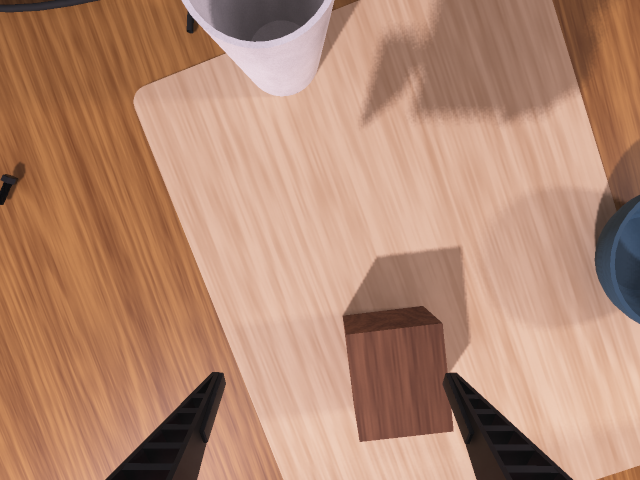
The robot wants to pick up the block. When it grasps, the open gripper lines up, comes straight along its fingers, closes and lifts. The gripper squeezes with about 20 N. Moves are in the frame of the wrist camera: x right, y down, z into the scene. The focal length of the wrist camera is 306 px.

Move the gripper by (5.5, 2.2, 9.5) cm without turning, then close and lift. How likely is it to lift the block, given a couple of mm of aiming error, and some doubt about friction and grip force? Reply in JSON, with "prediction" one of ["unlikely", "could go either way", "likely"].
{"prediction": "likely"}

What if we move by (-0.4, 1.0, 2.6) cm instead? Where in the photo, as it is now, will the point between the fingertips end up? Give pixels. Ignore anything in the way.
(323, 375)

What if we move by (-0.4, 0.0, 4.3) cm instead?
(323, 342)
